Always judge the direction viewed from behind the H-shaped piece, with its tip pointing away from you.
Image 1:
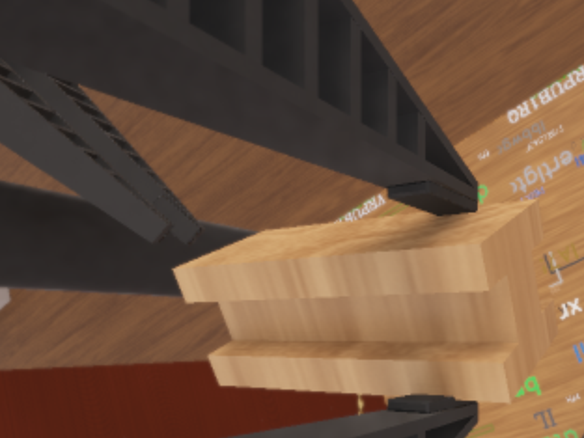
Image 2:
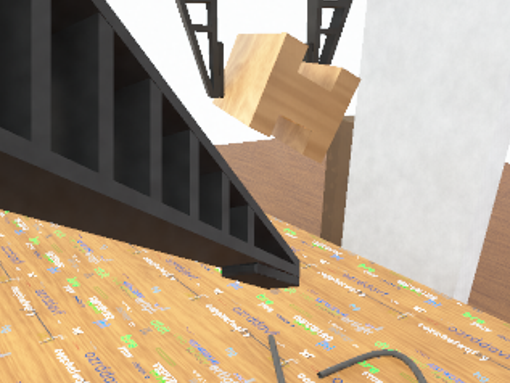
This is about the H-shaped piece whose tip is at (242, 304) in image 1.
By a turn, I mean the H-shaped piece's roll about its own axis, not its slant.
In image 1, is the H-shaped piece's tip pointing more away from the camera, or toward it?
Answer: Away
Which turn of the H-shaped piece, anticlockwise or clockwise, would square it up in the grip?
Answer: Clockwise
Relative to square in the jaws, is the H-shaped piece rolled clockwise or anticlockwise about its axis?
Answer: Anticlockwise
